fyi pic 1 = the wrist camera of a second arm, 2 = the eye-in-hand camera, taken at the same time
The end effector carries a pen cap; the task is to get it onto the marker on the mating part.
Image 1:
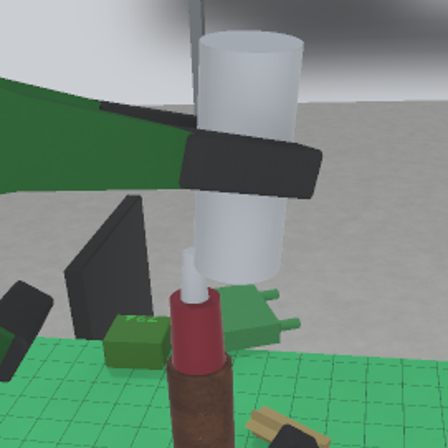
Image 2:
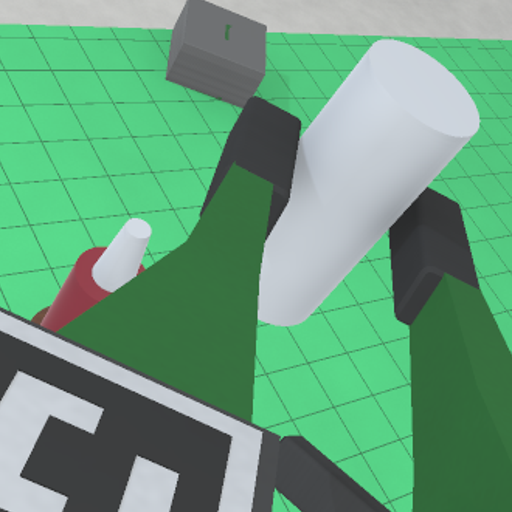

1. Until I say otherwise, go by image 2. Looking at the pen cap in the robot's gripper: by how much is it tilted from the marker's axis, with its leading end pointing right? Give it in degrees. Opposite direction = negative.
-5

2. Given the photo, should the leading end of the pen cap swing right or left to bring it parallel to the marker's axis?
right

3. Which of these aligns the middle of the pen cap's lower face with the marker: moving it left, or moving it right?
left

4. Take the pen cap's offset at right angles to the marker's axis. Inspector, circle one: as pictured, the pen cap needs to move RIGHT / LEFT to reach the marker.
Left

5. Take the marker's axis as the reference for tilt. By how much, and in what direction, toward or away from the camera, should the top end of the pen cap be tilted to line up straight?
3° toward the camera

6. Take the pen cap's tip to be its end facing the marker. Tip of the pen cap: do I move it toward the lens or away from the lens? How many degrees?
Away from the lens, 3°
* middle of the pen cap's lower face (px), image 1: (236, 265)
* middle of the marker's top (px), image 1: (191, 250)
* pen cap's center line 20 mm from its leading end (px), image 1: (243, 155)
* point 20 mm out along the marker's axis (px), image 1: (185, 151)
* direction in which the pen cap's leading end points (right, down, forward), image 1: [-0.02, 0.79, 0.61]
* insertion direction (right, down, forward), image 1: [0.07, 0.82, 0.57]
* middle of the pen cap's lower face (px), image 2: (264, 279)
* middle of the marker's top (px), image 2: (138, 228)
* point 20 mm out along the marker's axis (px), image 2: (194, 124)
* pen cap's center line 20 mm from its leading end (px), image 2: (344, 183)
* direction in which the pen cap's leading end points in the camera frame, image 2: [-0.56, 0.64, 0.53]
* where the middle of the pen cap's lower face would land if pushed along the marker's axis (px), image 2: (253, 294)
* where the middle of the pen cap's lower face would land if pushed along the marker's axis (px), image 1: (236, 282)
